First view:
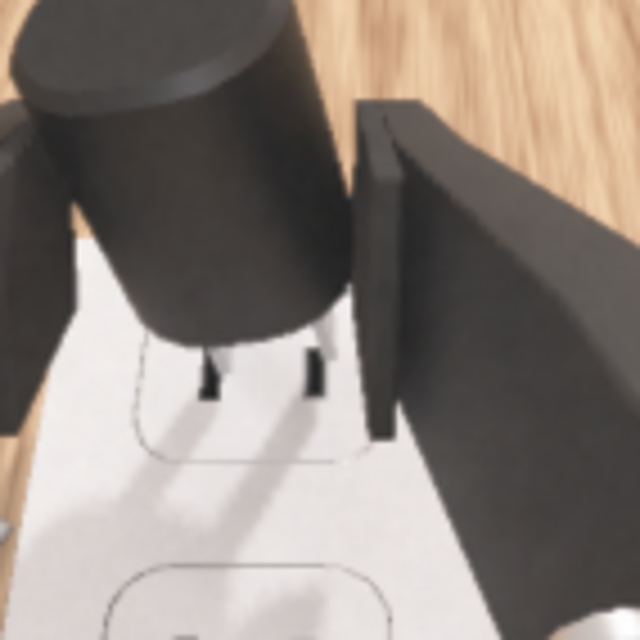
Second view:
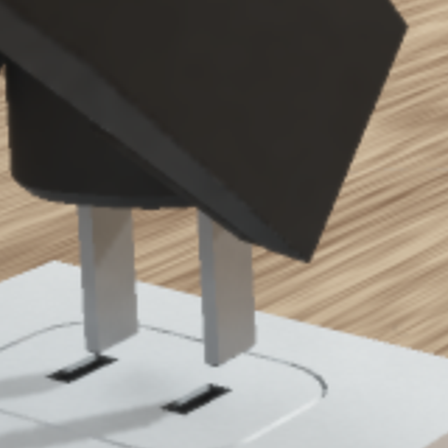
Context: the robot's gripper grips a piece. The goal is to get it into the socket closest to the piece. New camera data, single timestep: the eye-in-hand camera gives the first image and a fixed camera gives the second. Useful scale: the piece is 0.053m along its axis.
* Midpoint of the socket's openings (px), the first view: (263, 374)
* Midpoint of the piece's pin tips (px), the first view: (279, 348)
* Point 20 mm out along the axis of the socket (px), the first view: (239, 273)
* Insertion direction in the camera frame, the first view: [0.11, 0.67, 0.73]
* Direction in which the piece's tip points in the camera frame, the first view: [0.22, 0.67, 0.71]
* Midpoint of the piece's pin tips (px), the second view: (171, 351)
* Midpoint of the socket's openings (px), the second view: (138, 383)
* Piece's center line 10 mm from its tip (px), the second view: (165, 243)
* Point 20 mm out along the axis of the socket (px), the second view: (147, 171)
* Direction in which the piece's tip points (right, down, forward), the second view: [0.03, 0.99, 0.12]
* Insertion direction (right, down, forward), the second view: [-0.07, 0.98, 0.17]
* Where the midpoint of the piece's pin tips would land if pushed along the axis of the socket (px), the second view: (169, 383)
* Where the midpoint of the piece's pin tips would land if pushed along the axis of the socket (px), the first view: (282, 362)
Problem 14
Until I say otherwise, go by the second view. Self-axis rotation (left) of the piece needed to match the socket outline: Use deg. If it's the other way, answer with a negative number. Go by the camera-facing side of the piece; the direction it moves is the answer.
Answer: 3
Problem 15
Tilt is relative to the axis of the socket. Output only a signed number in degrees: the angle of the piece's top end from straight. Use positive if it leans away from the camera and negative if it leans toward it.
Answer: 4
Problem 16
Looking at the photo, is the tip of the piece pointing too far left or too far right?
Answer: It's pointing too far right.
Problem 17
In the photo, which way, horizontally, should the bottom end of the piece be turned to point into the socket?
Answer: Left
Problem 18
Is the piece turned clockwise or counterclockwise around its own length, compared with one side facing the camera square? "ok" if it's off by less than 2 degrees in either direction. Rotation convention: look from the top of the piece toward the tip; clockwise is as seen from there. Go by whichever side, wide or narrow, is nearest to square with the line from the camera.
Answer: Clockwise
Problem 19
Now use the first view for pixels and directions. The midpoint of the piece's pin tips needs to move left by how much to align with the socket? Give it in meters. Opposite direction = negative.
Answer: 0.003
